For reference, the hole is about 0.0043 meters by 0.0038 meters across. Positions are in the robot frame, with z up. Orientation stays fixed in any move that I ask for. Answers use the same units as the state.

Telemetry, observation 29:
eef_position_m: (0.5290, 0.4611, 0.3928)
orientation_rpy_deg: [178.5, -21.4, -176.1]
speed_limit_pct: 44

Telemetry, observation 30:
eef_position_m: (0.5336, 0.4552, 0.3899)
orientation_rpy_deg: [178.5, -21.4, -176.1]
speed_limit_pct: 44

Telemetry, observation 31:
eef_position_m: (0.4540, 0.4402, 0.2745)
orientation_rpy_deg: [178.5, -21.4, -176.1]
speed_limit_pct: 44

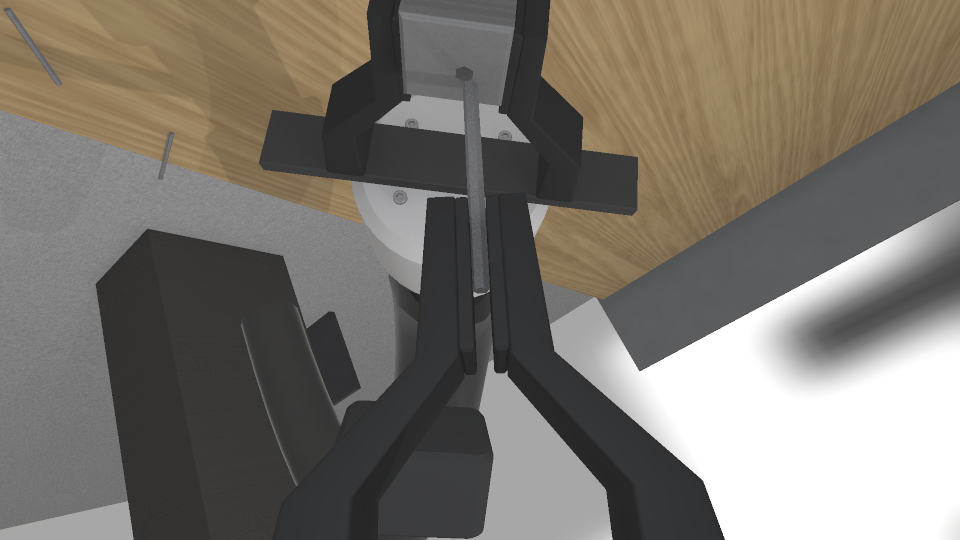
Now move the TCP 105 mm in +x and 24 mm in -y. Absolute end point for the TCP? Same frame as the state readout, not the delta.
(0.5590, 0.4162, 0.2745)
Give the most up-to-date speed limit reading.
44%
